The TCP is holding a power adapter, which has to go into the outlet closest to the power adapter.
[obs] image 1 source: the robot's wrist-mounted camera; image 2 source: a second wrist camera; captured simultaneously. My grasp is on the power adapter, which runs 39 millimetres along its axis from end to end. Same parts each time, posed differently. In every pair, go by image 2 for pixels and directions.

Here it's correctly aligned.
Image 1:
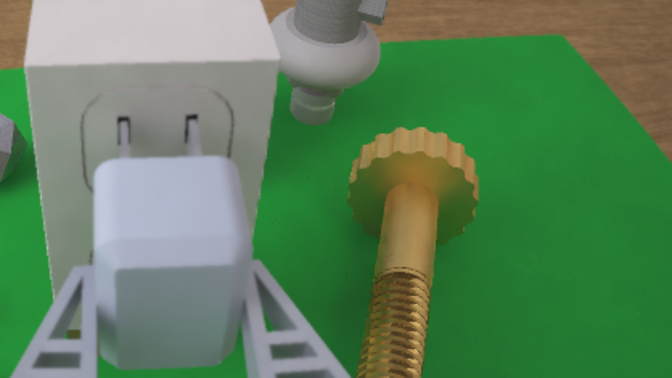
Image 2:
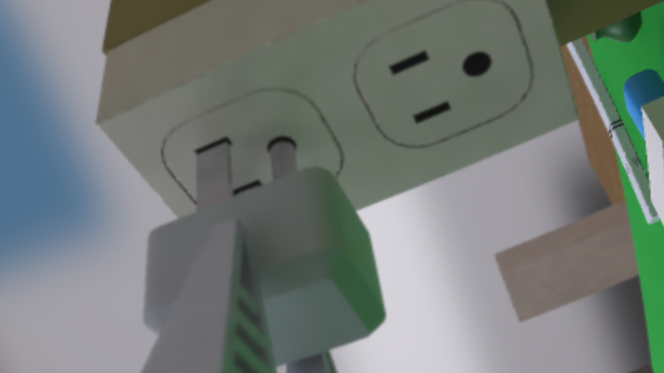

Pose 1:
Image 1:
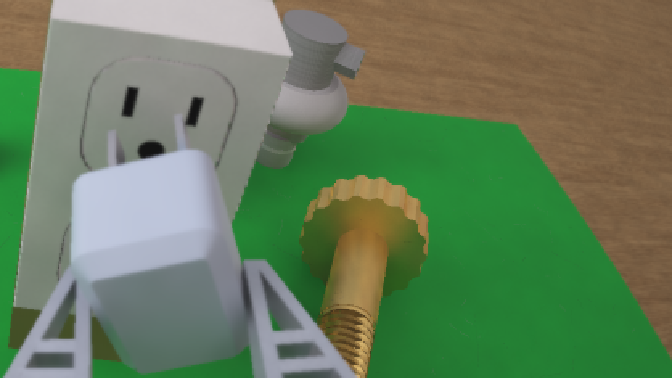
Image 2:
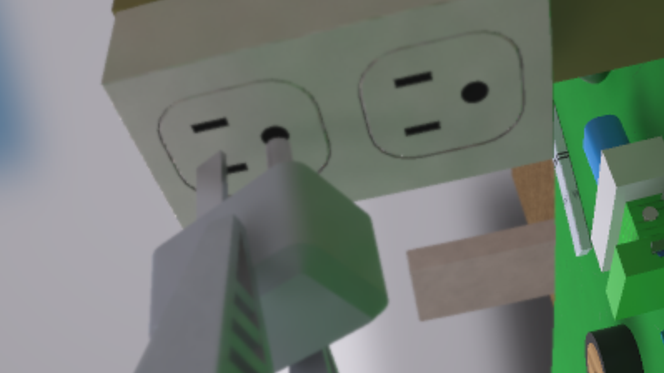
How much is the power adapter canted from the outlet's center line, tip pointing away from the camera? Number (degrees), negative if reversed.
3

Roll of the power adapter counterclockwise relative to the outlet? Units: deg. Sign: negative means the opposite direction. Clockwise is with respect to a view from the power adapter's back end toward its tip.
27
